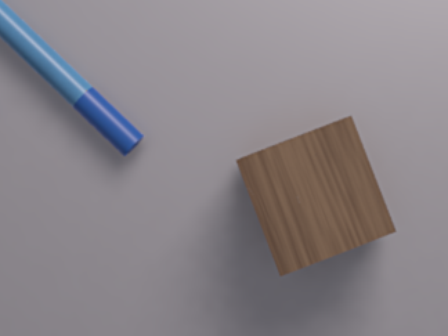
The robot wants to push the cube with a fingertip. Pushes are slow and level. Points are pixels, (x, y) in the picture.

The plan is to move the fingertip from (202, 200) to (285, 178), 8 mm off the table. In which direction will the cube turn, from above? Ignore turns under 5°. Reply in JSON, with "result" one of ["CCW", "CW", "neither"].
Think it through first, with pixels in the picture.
In the picture, it goes mostly right.
The center of mass is at (314, 192).
The push's line passes above the center of mass.
Pushing right, above the center of mass, turns it clockwise.
Answer: {"result": "CW"}
